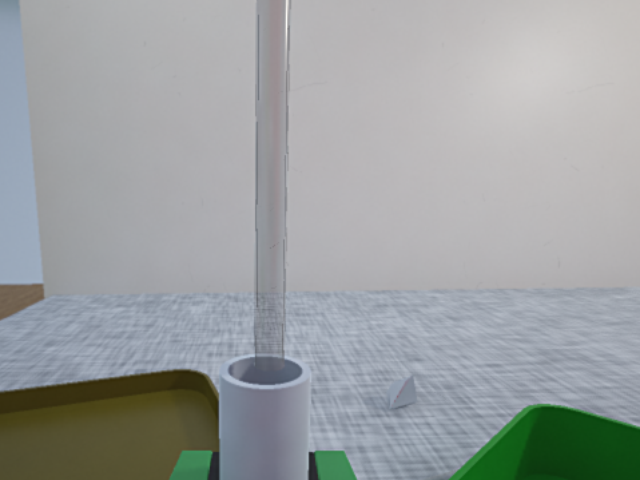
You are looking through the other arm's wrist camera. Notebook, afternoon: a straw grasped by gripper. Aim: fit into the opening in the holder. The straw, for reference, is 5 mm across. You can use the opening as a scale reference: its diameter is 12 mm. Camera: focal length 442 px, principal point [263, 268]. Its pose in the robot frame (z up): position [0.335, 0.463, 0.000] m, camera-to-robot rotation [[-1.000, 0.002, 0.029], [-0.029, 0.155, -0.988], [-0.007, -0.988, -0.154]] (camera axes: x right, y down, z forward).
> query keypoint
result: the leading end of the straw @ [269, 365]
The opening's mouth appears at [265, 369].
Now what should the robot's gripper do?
It's lined up and straight, so push it straight in.
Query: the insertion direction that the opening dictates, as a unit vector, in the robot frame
[0.02, 0.00, -1.00]
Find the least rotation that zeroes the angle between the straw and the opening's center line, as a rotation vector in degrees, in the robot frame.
[0, 0, 0]
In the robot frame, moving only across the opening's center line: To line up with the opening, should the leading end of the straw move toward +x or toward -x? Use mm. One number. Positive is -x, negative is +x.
-0.6
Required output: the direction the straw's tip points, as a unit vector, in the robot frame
[0.01, 0.00, -1.00]
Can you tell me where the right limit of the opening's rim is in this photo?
[302, 370]
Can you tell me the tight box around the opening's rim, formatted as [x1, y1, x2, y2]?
[227, 356, 302, 385]
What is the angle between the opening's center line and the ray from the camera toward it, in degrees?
68
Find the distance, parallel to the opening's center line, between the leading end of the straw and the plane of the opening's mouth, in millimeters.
0.2 mm
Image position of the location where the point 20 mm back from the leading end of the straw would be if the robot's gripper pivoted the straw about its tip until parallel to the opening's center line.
[271, 243]
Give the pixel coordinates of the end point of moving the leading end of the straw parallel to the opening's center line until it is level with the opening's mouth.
[269, 366]
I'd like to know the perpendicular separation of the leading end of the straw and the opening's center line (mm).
1.5
